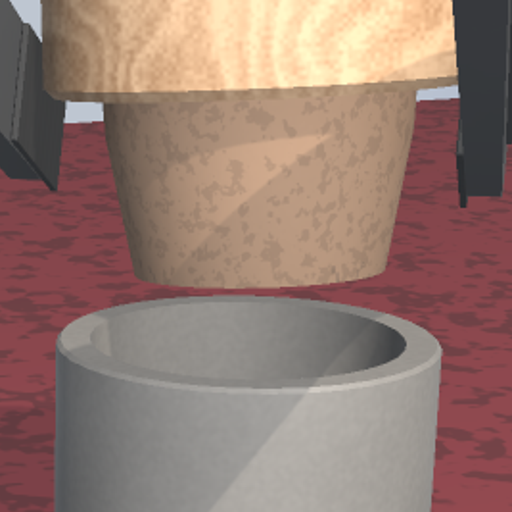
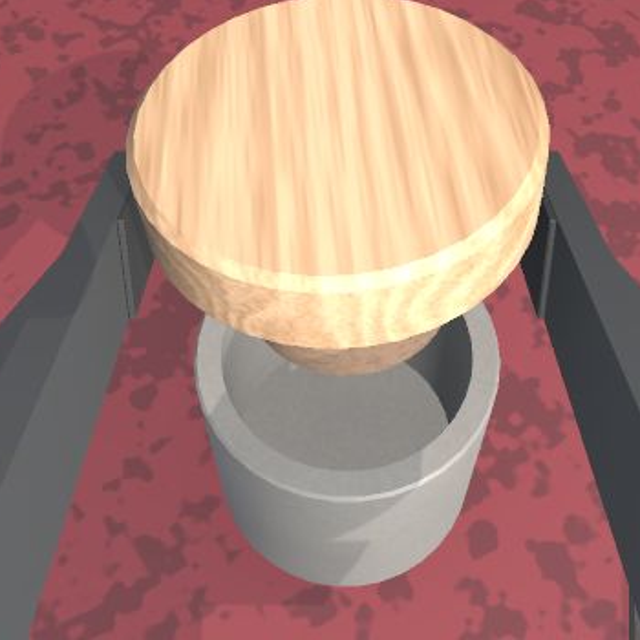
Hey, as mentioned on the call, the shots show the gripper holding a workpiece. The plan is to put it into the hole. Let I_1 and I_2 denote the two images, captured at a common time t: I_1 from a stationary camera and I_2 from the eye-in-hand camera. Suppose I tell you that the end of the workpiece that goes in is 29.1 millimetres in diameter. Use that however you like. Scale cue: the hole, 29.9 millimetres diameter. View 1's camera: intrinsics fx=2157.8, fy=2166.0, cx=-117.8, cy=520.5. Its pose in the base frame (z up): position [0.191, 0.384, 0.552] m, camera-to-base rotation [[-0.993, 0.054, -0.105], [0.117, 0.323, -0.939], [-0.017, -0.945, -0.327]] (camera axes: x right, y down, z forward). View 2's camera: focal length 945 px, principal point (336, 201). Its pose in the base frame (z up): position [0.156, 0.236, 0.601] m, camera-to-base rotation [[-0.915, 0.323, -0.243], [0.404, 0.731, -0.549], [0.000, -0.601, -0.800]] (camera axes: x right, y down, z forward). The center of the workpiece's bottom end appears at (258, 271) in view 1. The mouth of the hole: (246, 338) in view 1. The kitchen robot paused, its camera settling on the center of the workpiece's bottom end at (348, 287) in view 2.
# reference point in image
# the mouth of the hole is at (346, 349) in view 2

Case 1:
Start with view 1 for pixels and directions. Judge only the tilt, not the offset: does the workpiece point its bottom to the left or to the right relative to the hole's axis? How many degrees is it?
3° right
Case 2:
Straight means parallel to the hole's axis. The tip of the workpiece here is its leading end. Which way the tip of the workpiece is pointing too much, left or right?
It points too much to the right.
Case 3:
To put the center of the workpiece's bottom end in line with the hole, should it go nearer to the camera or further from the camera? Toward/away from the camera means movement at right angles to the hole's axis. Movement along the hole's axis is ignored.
Nearer
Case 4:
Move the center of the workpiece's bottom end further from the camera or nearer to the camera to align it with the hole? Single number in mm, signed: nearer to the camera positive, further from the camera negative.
+5.3
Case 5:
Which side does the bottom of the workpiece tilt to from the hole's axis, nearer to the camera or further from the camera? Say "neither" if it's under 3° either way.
Nearer
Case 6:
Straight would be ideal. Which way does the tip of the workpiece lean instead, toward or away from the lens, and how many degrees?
Toward the lens, 5°
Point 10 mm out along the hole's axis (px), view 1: (250, 234)
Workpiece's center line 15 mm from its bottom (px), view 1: (257, 114)
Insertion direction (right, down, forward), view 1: [0.02, 0.94, 0.33]
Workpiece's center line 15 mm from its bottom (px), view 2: (342, 202)
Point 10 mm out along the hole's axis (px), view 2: (347, 306)
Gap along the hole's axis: 5.4 mm
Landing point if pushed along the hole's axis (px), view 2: (348, 310)
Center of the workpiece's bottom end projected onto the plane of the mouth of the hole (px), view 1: (256, 325)
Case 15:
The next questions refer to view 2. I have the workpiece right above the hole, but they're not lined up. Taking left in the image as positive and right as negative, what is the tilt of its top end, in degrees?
3°
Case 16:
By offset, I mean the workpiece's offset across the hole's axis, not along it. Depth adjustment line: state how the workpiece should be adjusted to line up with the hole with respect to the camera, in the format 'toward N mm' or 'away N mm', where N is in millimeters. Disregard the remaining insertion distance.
toward 5.3 mm
